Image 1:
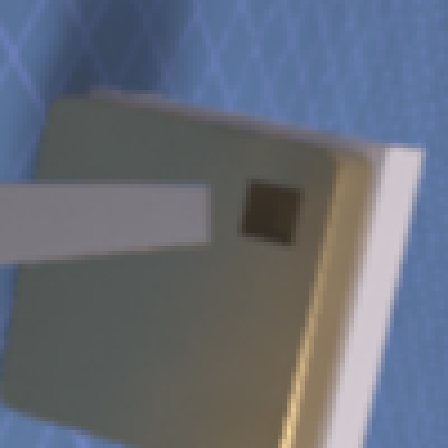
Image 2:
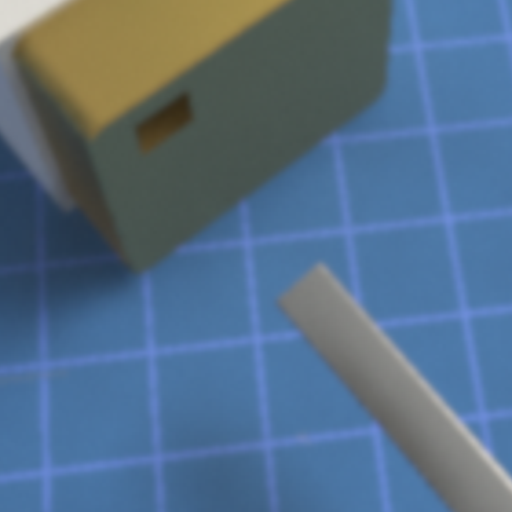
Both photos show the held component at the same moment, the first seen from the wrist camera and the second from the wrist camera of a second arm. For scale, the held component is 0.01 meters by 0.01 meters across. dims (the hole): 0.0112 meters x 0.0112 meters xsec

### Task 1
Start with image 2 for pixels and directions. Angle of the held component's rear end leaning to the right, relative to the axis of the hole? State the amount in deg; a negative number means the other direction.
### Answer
0
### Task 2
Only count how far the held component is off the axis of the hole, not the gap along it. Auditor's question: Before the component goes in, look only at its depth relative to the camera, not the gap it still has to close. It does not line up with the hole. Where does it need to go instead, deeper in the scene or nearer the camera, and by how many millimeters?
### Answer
Nearer the camera, 2.9 mm
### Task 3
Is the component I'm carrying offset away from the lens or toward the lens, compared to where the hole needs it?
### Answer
It's offset away from the lens.
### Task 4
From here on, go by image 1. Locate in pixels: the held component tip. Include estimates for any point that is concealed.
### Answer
[181, 213]
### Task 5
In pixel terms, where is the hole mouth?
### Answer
[270, 212]
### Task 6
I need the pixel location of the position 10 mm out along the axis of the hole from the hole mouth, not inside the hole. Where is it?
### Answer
[253, 213]
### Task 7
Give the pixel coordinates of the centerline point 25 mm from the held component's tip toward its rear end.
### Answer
[120, 216]
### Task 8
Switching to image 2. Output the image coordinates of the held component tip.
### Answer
[303, 288]
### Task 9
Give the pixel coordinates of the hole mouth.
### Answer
[164, 123]
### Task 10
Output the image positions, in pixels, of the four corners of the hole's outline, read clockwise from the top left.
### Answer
[134, 127], [188, 89], [193, 119], [142, 156]
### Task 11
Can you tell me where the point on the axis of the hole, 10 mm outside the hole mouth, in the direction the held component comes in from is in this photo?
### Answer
[200, 163]
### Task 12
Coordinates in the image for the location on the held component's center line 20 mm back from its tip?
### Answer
[381, 379]
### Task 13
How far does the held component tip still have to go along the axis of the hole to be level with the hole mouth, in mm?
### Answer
37.9 mm
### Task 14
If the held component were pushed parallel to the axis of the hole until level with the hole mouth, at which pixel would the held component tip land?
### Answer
[166, 131]
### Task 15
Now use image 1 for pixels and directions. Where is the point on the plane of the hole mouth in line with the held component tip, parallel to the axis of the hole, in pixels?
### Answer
[256, 209]
